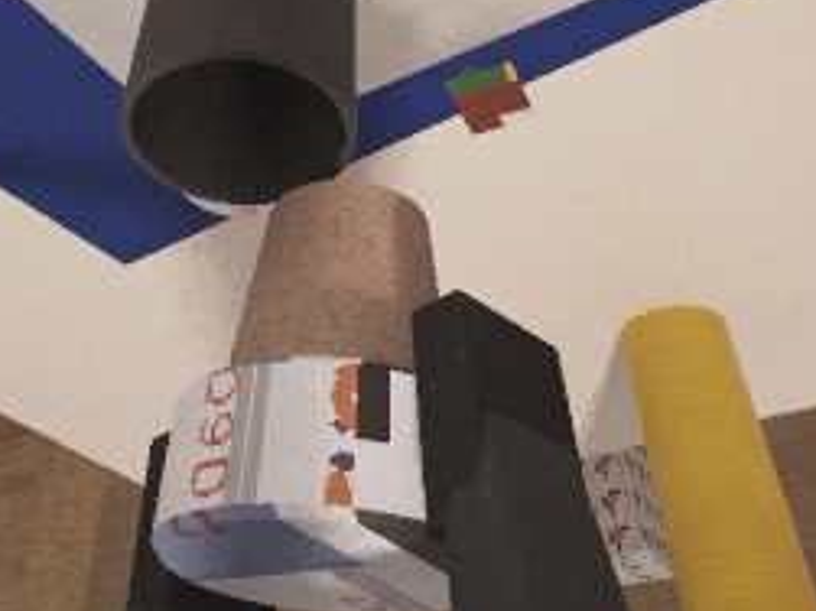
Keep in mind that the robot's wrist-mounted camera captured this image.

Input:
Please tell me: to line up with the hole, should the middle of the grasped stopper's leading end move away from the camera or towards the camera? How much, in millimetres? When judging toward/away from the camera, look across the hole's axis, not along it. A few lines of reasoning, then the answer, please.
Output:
Tip at (348, 225), hole at (238, 134)
Gap along the axis ≈ 2.9 mm
Pushed straight in, it lands at (348, 208)
Its miss has a component of 68.0 px away from the camera
Scale that way ≈ 4.5 px/mm
Offset = 68.0 / 4.5 = 15.1 mm
Final answer: 15.1 mm towards
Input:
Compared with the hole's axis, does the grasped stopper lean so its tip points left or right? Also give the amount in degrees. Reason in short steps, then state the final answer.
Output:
Tip at (348, 225)
30 mm back along its center line: (334, 451)
If it were straight, that would be at (348, 447)
The difference has a component of 13.1 px left
At about 8.61 px/mm, that's 13.1 / 8.61 = 1.5 mm
Its rear end leans asin(1.5 / 30) = 3° that way, so its tip points right
Final answer: 3° right
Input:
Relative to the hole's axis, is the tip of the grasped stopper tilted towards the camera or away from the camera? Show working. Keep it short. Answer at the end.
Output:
If it were straight, the grasped stopper would be seen about 56° from end-on
It's seen about 59° from end-on
Its rear end leans 59 - 56 = 3° away from the camera, so its tip points towards the camera
Final answer: towards
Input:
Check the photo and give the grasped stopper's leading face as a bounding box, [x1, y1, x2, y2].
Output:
[269, 180, 428, 266]
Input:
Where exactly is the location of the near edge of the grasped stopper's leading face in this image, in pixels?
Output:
(354, 180)
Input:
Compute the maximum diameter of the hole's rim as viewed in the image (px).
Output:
215
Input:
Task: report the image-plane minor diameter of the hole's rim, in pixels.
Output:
138
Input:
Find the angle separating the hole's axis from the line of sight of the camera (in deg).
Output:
51
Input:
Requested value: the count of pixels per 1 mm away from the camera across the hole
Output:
4.9
